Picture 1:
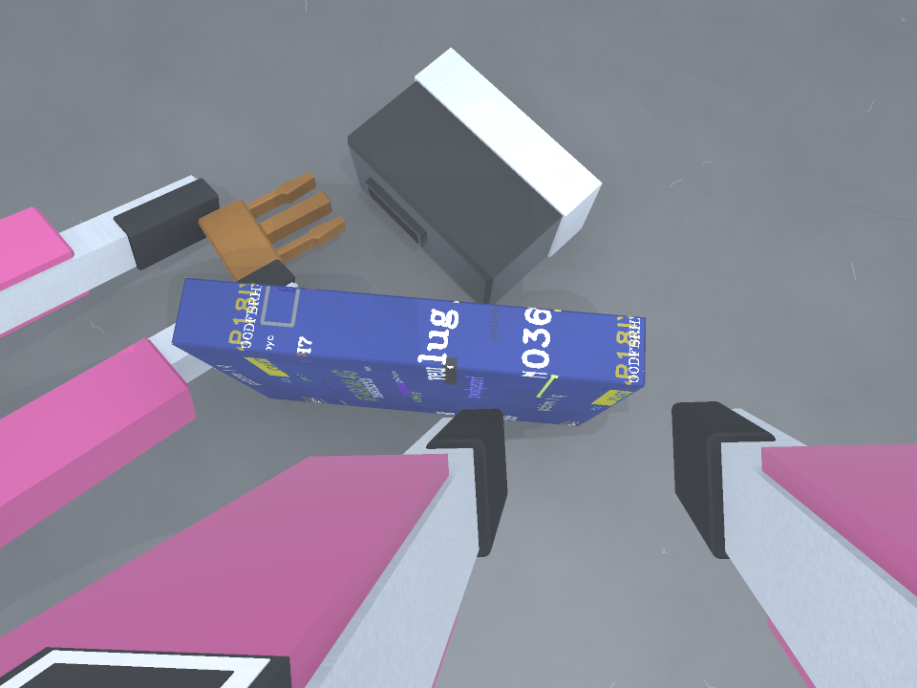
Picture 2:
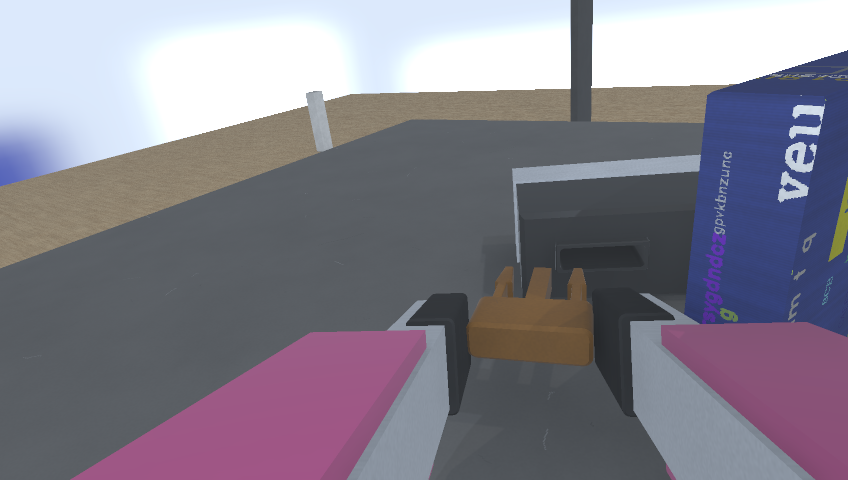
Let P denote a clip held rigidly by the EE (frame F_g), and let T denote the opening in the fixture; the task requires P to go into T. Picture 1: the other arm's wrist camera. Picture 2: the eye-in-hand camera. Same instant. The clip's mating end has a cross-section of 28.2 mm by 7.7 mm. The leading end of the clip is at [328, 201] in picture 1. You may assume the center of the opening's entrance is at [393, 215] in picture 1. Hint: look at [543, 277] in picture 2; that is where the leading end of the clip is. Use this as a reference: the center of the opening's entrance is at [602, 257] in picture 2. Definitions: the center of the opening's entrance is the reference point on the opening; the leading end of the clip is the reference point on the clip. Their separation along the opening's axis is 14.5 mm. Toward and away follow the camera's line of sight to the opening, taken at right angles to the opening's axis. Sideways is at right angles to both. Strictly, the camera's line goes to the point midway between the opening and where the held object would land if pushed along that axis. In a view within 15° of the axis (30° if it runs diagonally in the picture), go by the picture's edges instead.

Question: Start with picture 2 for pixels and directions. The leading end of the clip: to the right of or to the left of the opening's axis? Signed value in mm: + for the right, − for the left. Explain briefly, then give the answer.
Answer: Leading end at [543, 277], opening at [602, 257]
Gap along the axis ≈ 14.5 mm
Pushed straight in, it lands at [540, 258]
Its miss has a component of 59.9 px to the left
Scale that way ≈ 2.87 px/mm
Offset = 59.9 / 2.87 = 20.9 mm
Answer: -20.9
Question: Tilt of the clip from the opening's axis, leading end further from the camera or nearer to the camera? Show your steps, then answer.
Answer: Leading end at [543, 277]
30 mm back along its center line: [533, 317]
If it were straight, that would be at [551, 328]
The difference has a component of 13.5 px nearer to the camera
At about 3.01 px/mm, that's 13.5 / 3.01 = 4.5 mm
Its tail end leans asin(4.5 / 30) = 9° that way, so its leading end points further from the camera
Answer: Further
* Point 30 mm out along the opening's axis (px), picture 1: [334, 265]
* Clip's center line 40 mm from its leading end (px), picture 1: [235, 249]
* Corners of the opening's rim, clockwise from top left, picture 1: [367, 185], [418, 235], [419, 245], [370, 196]
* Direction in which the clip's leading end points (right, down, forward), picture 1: [0.82, -0.51, 0.25]
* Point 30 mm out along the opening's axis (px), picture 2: [620, 301]
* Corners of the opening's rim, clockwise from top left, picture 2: [559, 248], [645, 244], [644, 266], [560, 270]
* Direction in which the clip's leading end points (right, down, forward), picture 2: [0.30, -0.31, 0.90]
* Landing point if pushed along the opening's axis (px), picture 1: [356, 178]
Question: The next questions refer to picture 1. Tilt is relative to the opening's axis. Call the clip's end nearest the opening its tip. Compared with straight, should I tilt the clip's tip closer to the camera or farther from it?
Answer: Closer to the camera.
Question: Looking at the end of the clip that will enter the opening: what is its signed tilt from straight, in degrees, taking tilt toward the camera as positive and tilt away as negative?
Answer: -2°
